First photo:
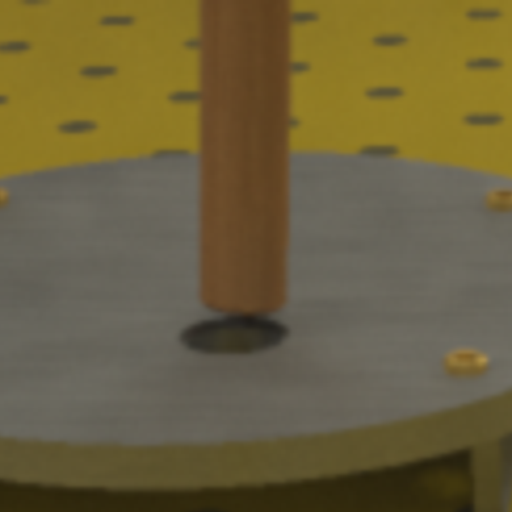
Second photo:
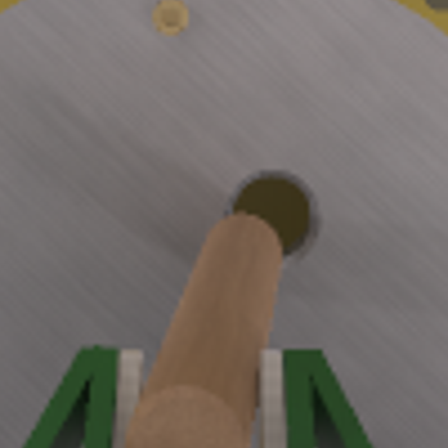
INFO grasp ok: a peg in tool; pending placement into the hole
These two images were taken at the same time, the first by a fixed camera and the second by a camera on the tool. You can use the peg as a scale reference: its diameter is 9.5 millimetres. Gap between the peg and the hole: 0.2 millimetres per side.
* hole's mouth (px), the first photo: (234,335)
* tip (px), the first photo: (243,305)
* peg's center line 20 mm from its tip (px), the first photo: (245,119)
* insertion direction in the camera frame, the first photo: [0.00, 0.85, 0.52]
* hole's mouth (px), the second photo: (272,219)
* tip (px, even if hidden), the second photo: (243,252)
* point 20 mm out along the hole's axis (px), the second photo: (282,265)
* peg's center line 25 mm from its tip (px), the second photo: (222,325)
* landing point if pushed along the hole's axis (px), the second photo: (242,249)
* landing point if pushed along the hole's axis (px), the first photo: (244,319)
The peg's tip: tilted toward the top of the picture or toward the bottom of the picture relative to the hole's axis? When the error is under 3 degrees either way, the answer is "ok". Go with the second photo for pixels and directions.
ok
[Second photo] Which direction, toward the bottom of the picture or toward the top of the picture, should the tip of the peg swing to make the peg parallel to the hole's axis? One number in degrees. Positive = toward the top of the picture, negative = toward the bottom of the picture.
-1.0
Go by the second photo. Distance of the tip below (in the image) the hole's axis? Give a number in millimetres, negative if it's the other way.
4
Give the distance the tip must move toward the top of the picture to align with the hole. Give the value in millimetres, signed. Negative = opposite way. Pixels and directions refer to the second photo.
4
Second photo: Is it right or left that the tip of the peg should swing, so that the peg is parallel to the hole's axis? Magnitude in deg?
left, 6.5 degrees
